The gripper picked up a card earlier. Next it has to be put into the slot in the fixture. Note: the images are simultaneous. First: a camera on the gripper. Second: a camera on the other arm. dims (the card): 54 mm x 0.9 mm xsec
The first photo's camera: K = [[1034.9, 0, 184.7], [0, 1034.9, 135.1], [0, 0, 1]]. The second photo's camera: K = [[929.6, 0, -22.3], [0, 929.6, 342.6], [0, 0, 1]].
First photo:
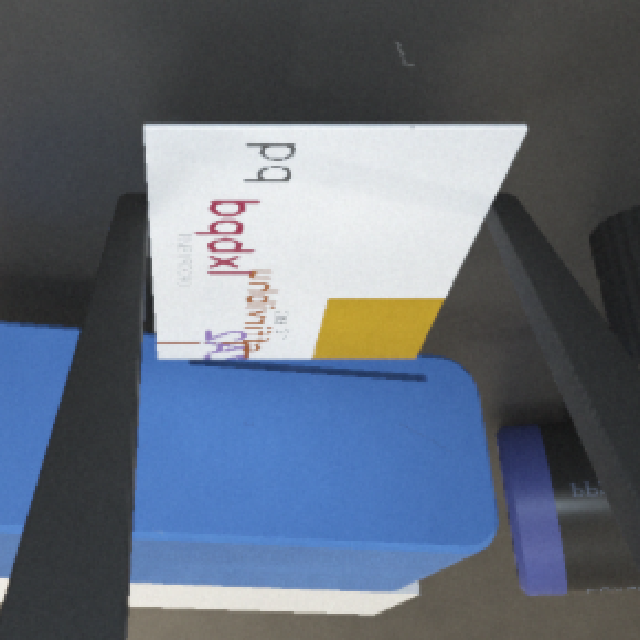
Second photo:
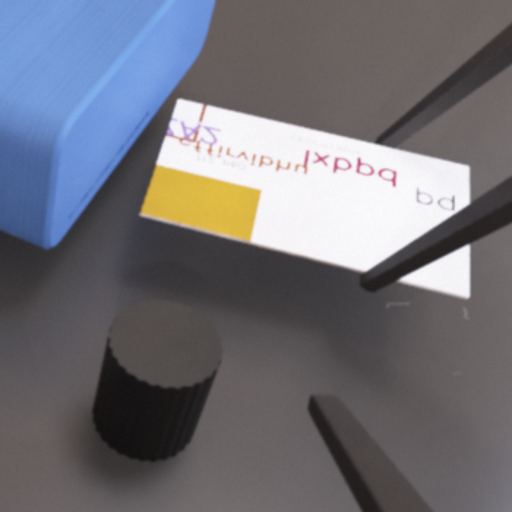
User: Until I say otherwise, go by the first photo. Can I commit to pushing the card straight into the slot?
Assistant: No. Tilt the card's tail end 11 degrees right, pivoting on its tip. Move the card 8.8 mm right and 1.9 mm toward the top of the picture. Then push it straight in.
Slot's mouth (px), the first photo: [310, 369]
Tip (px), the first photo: [286, 356]
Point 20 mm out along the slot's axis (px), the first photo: [338, 335]
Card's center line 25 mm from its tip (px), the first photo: [297, 307]
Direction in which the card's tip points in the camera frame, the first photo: [0.00, 0.56, 0.83]
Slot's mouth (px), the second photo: [111, 162]
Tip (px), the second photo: [159, 153]
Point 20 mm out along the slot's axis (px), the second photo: [175, 186]
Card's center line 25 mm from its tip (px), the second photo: [246, 174]
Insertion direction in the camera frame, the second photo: [-0.87, -0.40, 0.30]
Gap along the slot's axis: 11.3 mm
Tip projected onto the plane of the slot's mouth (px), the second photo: [124, 140]
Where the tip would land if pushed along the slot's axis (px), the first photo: [272, 375]
